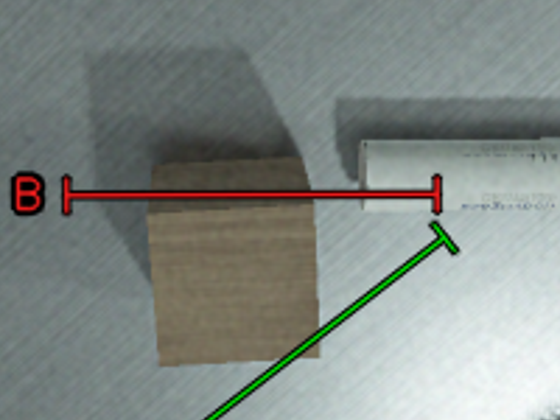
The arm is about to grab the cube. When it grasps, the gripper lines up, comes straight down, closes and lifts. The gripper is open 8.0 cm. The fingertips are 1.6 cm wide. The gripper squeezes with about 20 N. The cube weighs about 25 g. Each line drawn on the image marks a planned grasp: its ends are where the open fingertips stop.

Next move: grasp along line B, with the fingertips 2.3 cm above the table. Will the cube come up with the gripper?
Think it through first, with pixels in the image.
Open fingertips: [66, 195] and [437, 194]
Way in: clear.
The fingers overlap it by 1.2 cm from their tips.
Width at the pads: 3.4 cm
Once gripped, the pads press on it head-on.
Weight: about 25 g
Center of mass: [233, 257], 1.5 cm horizontally from the middle of where it's gripped
The pads can hold that.
Answer: Yes.
